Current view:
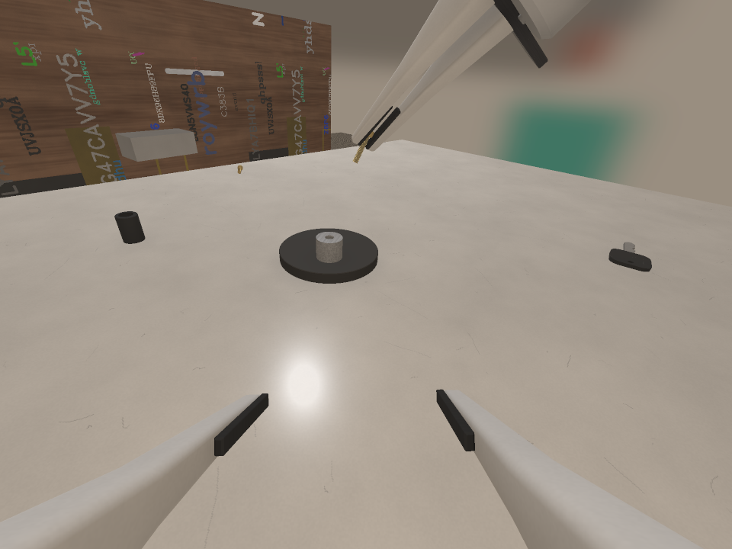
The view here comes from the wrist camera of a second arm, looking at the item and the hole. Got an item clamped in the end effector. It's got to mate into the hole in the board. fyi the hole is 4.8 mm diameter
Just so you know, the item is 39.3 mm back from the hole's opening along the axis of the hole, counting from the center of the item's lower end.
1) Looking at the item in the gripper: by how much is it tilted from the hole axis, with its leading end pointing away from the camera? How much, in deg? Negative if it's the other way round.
-5

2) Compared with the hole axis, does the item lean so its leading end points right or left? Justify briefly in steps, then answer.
Leading end at (355, 162)
10 mm back along its center line: (361, 148)
If it were straight, that would be at (355, 146)
The difference has a component of 6.0 px right
At about 1.49 px/mm, that's 6.0 / 1.49 = 4.0 mm
Its top leans asin(4.0 / 10) = 24° that way, so its leading end points left
Answer: left

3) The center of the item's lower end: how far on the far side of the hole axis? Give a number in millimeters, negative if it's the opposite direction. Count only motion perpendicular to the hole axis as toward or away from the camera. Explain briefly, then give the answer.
Leading end at (355, 162), hole at (329, 237)
Gap along the axis ≈ 39.3 mm
Pushed straight in, it lands at (352, 216)
Its miss has a component of 21.8 px away from the camera
Scale that way ≈ 0.57 px/mm
Offset = 21.8 / 0.57 = 38.2 mm
Answer: 38.2
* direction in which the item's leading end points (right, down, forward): [-0.46, 0.81, 0.38]
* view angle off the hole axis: 65 degrees
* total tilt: 24 degrees
